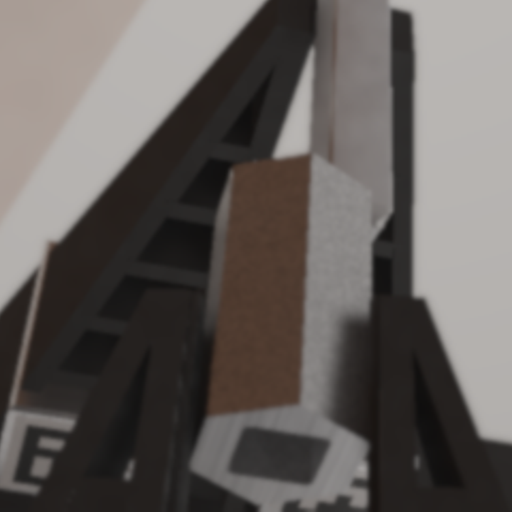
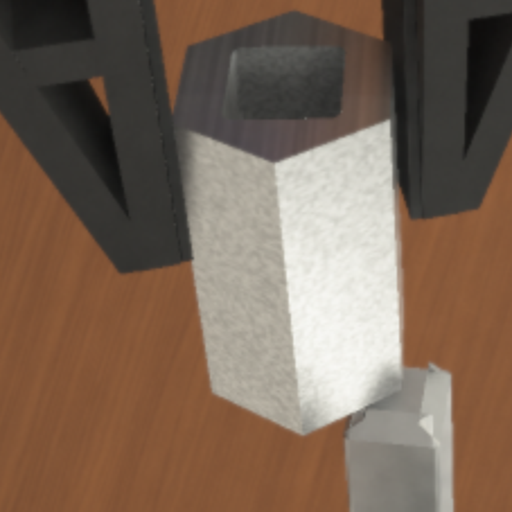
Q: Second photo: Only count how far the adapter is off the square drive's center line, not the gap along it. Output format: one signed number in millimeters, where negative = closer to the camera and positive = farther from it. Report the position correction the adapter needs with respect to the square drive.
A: -4
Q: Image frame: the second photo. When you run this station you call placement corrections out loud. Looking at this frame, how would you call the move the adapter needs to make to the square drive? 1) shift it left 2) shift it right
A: 2
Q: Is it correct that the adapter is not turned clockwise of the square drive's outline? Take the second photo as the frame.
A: Yes
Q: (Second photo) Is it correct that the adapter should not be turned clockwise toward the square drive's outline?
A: No
